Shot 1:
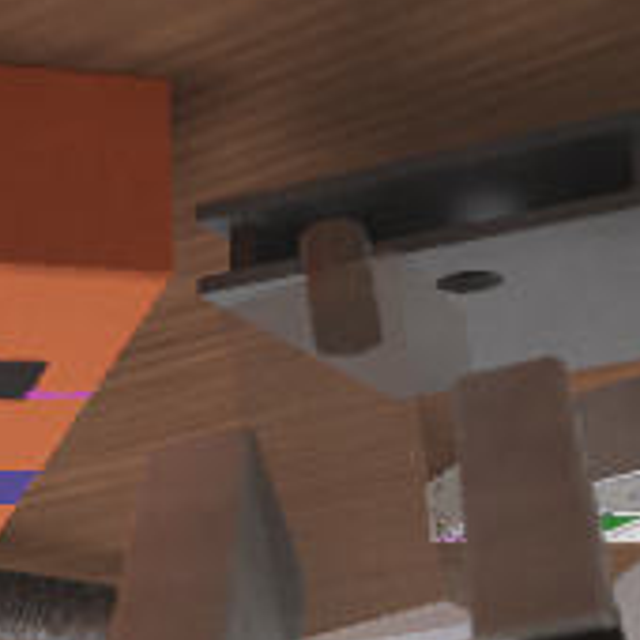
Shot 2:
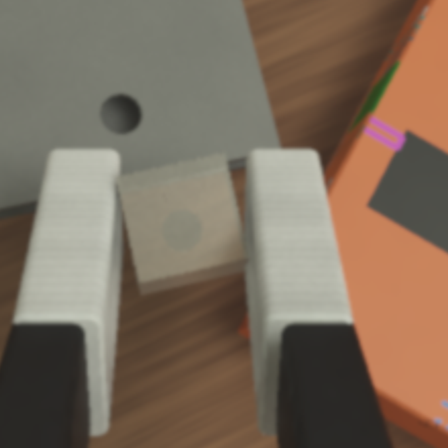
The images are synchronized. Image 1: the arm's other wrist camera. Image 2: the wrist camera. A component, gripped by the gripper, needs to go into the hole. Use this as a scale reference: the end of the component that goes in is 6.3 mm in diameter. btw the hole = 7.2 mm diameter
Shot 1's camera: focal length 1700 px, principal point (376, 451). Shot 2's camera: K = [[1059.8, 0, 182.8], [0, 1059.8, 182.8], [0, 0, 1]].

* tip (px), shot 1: (331, 235)
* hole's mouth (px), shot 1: (469, 282)
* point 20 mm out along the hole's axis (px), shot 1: (482, 469)
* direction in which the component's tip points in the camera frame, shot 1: [-0.15, -0.92, 0.35]
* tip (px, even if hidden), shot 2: (182, 233)
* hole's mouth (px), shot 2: (121, 114)
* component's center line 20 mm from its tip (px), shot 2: (182, 226)
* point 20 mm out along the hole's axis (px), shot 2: (130, 76)
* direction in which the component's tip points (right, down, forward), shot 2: [0.00, 0.10, 0.99]
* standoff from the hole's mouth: 0.8 mm
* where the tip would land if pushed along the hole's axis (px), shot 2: (181, 234)
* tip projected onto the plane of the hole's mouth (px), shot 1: (331, 227)

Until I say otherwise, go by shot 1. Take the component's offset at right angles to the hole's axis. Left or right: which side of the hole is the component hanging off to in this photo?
left

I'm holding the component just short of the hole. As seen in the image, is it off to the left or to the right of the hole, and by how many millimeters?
To the left, 13.2 mm

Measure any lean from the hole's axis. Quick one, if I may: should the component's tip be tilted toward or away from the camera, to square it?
Toward

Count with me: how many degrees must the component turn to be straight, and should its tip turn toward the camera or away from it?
8 degrees, toward the camera.

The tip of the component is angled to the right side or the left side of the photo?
It is angled to the left side.

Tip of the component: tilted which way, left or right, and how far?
6° to the left

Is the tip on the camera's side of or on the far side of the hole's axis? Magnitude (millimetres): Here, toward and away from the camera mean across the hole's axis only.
18.8 mm to the camera's side

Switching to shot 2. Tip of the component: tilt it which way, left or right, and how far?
7° to the left

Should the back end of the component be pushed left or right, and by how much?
Right, 7°
